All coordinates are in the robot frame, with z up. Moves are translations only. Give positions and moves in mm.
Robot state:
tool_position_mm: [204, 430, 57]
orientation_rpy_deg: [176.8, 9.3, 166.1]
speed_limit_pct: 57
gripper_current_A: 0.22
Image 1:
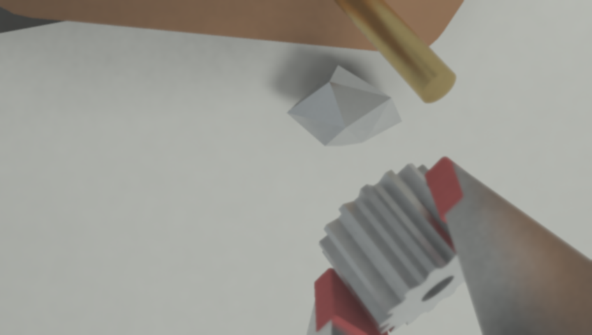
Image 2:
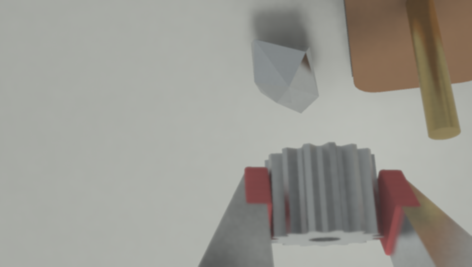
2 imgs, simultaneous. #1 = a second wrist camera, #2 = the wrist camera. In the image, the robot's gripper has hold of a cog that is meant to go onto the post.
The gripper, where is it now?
[204, 430, 57]
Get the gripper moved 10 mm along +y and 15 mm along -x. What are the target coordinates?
[189, 440, 57]
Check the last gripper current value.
0.22 A
